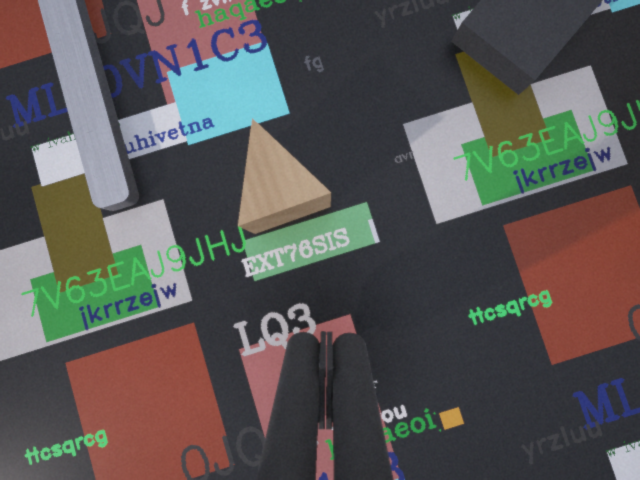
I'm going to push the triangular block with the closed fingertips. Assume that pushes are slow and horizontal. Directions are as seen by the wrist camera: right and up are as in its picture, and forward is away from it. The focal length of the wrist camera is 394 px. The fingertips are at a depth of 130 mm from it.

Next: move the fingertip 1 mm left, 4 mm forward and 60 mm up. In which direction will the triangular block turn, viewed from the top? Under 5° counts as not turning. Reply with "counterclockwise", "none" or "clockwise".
counterclockwise

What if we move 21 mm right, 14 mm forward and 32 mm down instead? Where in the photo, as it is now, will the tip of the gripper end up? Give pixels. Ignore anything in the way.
(383, 433)

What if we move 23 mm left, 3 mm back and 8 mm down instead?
(253, 387)

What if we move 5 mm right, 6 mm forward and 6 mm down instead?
(341, 368)
